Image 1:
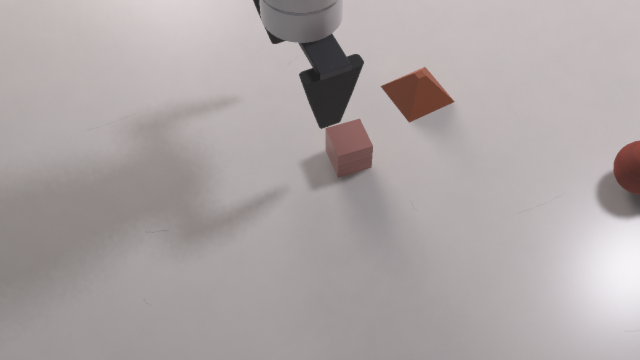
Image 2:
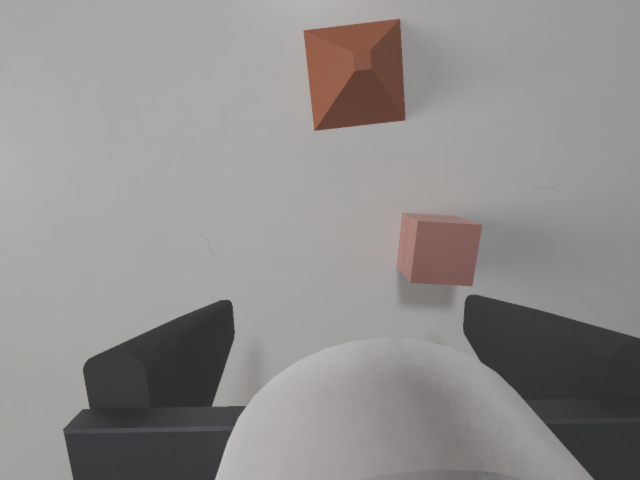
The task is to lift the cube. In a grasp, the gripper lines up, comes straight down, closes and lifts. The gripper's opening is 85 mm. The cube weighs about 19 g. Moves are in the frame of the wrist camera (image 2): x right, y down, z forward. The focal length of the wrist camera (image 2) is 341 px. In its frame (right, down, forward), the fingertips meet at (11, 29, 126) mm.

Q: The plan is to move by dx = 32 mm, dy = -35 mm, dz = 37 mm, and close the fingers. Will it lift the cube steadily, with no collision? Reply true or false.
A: true
